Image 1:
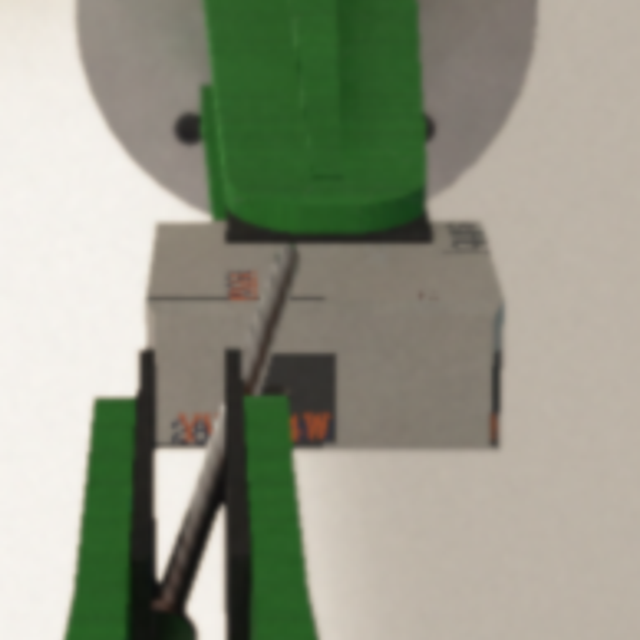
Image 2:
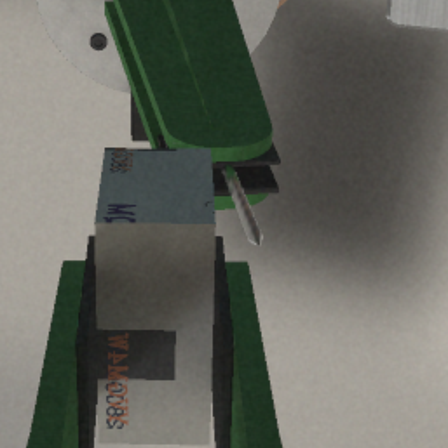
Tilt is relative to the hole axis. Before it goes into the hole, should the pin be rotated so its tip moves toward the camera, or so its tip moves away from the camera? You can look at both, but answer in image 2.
It should be rotated so its tip moves away from the camera.
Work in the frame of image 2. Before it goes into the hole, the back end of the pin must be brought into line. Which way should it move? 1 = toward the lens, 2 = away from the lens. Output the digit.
1
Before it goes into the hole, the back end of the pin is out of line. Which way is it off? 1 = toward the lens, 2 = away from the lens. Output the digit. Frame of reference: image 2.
2
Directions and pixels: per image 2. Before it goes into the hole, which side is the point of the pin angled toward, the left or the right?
It's angled toward the right.
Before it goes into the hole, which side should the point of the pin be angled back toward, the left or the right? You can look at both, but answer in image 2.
It should be angled back toward the left.
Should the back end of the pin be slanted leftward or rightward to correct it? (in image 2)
It should be slanted rightward.
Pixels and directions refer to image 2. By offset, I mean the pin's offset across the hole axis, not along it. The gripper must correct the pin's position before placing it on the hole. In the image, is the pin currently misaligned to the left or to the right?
To the right
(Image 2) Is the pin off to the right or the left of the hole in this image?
The right
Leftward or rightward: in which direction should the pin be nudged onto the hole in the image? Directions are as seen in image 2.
Leftward
